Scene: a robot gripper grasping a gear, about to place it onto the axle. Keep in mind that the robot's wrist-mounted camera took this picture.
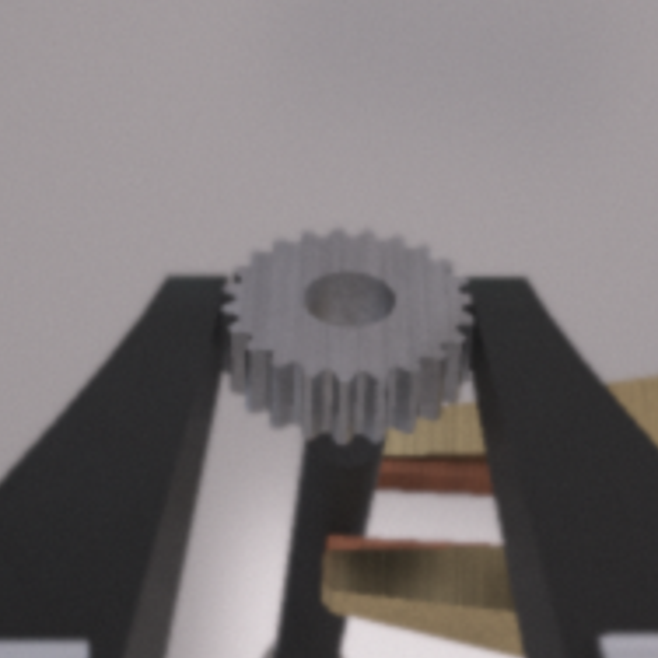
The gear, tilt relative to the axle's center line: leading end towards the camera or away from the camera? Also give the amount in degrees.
Towards, 12°
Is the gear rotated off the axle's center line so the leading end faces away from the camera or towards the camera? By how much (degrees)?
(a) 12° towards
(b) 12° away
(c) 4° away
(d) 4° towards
a
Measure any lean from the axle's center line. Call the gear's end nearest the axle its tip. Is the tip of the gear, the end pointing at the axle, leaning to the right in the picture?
Yes
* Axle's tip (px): (346, 432)
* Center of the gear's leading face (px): (346, 359)
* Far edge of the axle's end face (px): (351, 399)
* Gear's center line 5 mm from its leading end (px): (348, 323)
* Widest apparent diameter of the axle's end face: 82 px
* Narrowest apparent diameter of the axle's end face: 67 px
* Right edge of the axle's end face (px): (386, 438)
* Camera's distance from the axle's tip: 17.0 cm
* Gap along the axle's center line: 13.5 mm
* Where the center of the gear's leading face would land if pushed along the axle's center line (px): (334, 429)
